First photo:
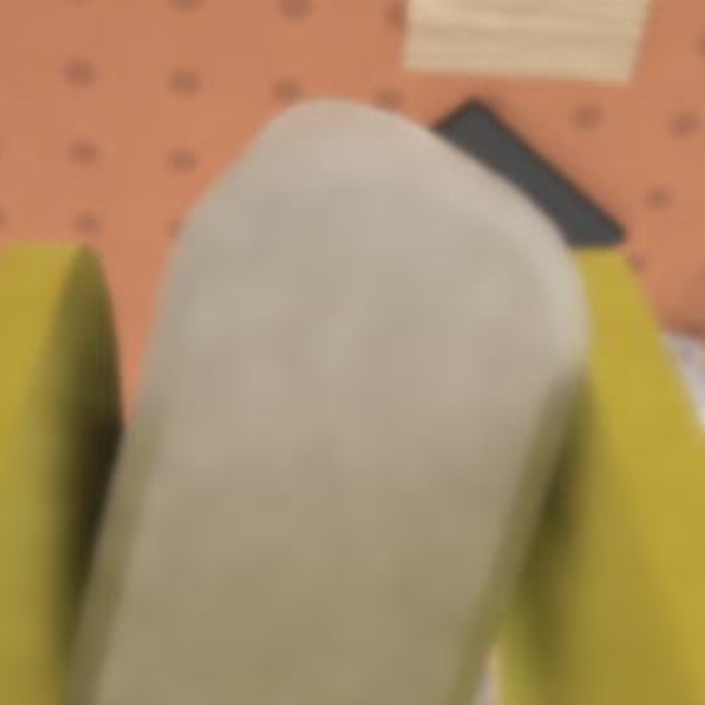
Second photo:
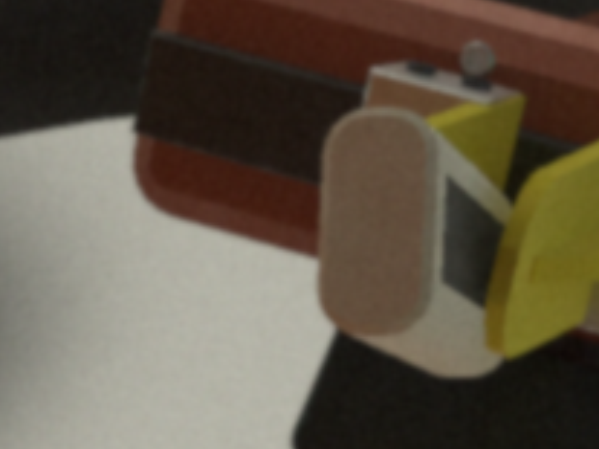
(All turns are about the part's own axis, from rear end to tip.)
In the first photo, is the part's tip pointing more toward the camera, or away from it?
away

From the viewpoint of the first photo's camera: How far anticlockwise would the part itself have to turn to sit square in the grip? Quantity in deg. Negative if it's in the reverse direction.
+15

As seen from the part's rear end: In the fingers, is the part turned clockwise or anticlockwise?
clockwise

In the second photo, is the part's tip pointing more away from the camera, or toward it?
toward
